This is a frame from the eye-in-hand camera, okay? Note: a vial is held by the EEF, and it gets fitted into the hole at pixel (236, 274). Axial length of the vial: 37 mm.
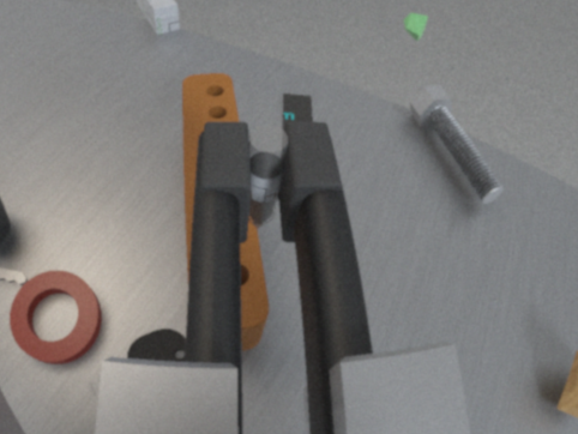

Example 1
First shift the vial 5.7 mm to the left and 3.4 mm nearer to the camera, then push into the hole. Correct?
Yes. It's already straight, so go ahead.

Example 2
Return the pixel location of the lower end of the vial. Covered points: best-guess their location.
[258, 225]

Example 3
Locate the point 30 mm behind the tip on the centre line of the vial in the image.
[266, 158]

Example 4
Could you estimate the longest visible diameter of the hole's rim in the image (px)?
26 px

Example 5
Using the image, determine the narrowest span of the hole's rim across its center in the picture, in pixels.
23 px

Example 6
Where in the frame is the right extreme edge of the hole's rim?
[249, 275]

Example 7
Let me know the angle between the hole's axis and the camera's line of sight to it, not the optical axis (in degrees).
24°

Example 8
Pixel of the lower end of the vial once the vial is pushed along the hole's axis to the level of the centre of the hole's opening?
[253, 267]

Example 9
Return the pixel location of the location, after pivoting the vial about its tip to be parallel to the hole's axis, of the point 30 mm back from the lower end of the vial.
[265, 158]
